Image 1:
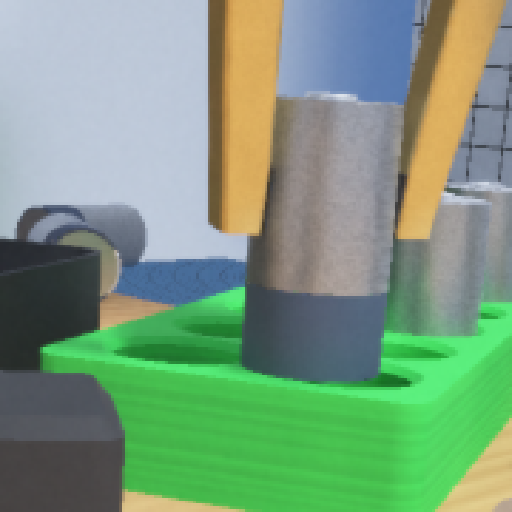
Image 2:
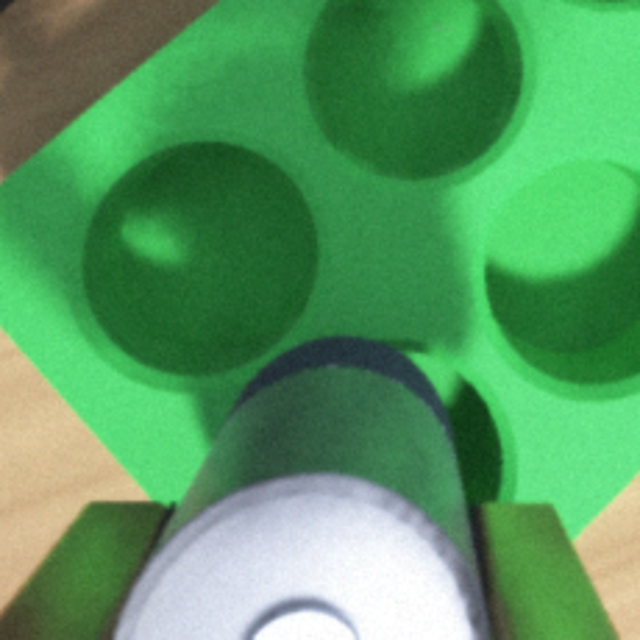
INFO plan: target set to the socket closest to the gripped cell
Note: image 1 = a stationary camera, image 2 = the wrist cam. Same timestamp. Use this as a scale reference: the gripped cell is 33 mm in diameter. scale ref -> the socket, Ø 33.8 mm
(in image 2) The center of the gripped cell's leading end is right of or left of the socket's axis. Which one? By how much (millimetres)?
Left, 8 mm
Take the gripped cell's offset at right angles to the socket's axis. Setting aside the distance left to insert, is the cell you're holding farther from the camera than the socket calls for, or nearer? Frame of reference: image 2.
Nearer
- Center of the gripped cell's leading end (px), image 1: (309, 369)
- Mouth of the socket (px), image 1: (343, 371)
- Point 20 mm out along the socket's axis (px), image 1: (350, 286)
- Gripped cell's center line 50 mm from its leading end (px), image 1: (327, 150)
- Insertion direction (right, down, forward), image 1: [-0.07, 0.96, 0.28]
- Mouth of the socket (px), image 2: (388, 474)
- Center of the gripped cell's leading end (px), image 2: (337, 453)
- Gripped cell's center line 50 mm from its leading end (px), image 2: (311, 615)
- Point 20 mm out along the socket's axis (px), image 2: (388, 527)
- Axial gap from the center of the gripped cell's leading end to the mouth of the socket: 0 mm
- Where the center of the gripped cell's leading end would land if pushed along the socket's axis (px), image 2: (337, 453)
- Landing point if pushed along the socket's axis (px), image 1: (309, 369)
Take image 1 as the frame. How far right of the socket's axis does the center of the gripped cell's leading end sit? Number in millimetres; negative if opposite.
-8
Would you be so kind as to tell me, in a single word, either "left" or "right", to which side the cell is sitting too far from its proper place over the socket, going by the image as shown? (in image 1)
left
